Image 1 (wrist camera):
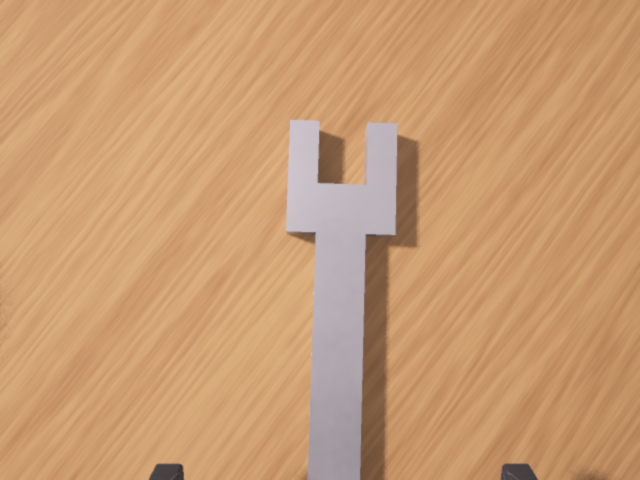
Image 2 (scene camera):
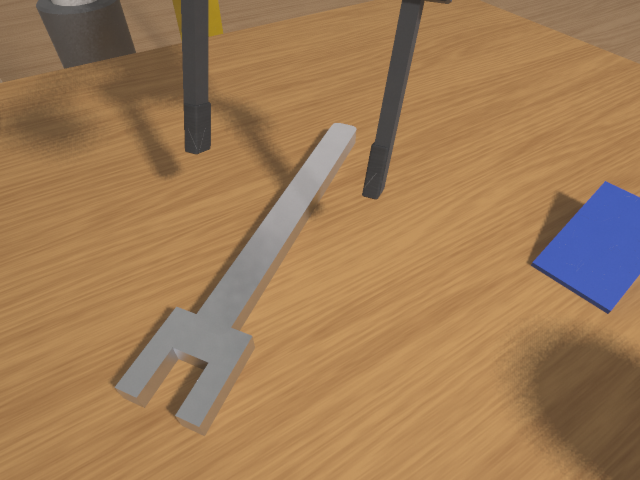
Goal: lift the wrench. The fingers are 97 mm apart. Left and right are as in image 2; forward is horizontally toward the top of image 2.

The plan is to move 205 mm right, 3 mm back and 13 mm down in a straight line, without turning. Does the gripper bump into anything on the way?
No.
